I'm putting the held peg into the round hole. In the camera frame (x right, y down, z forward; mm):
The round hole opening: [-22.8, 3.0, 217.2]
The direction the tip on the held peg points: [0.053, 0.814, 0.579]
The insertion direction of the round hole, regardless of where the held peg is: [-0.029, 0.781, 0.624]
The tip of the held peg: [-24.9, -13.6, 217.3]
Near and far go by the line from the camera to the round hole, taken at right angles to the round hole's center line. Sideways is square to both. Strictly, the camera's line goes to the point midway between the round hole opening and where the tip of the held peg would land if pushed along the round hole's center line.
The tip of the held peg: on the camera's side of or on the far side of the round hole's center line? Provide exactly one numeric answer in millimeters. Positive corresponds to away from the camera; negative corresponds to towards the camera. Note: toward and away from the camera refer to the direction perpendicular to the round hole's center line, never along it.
10.7

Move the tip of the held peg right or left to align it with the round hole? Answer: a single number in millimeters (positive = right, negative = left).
1.3

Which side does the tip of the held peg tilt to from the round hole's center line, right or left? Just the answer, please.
right

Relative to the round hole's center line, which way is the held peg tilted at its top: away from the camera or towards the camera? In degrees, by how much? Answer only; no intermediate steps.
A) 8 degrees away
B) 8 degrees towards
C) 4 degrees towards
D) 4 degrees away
D
